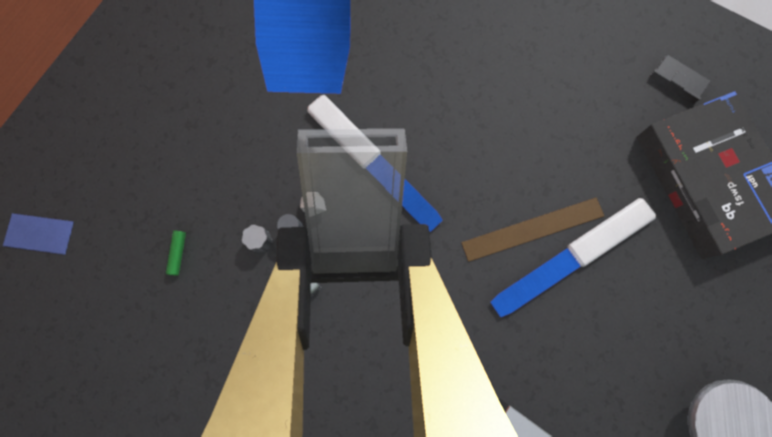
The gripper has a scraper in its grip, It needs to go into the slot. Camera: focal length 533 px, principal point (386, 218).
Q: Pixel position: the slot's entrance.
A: (351, 140)

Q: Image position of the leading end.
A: (304, 92)

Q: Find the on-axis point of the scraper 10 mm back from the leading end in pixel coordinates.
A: (303, 32)

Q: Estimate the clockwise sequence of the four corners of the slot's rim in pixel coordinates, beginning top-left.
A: (307, 136), (395, 135), (396, 144), (307, 145)

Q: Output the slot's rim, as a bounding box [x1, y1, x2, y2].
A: [307, 135, 396, 145]

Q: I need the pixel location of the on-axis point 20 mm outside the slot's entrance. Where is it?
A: (350, 53)

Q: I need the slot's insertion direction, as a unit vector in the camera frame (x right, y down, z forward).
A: [-0.03, 0.61, 0.79]

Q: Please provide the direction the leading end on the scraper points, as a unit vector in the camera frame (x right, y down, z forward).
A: [-0.03, 0.94, 0.33]

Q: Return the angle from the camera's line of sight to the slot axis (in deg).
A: 46°

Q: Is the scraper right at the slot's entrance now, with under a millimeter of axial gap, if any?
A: no

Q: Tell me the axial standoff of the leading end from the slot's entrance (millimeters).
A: 12.0 mm

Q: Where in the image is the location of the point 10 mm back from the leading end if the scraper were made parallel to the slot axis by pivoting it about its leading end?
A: (299, 43)

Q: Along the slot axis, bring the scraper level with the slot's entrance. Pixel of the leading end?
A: (309, 141)

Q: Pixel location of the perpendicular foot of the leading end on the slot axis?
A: (350, 91)

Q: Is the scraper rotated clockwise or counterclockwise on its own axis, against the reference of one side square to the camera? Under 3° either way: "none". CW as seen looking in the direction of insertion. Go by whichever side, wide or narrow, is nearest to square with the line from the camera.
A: clockwise

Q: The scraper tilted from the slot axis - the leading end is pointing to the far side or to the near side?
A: near side

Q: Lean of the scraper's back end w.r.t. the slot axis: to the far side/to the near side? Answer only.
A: far side

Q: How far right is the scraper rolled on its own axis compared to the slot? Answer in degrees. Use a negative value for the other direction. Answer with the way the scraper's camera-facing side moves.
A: -2
